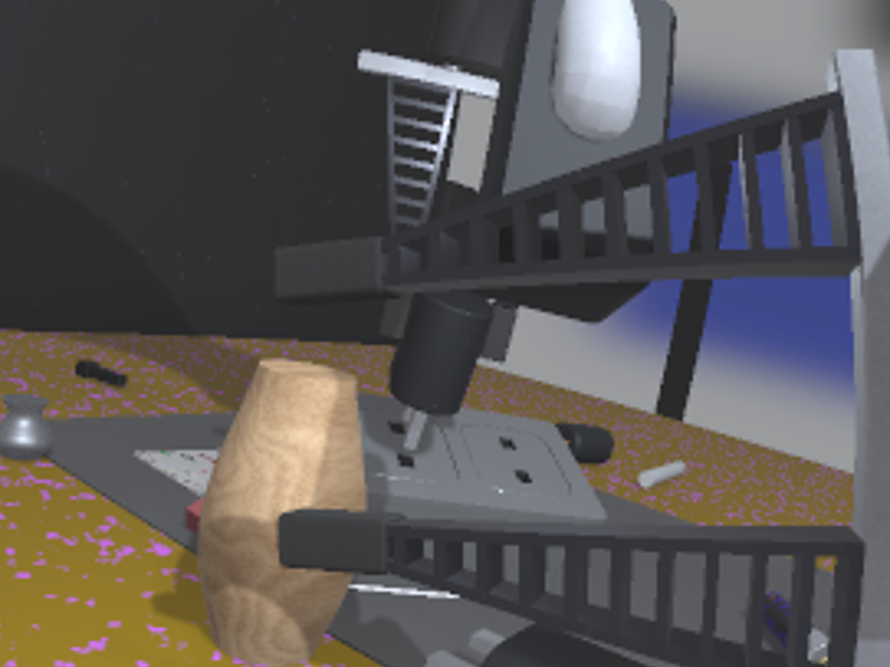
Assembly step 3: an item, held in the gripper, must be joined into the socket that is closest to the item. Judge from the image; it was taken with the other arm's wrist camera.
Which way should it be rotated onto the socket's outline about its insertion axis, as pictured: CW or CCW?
CCW

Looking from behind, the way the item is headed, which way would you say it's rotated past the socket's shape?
Clockwise.

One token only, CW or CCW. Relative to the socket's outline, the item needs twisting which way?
CCW

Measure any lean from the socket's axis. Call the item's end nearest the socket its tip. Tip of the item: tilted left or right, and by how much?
Left by 3°

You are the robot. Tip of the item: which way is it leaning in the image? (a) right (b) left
b

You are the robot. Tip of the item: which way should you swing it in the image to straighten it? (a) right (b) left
a

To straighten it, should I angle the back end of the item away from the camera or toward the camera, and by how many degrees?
Toward the camera, 5 degrees

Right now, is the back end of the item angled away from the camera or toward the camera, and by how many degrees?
Away from the camera, 5 degrees
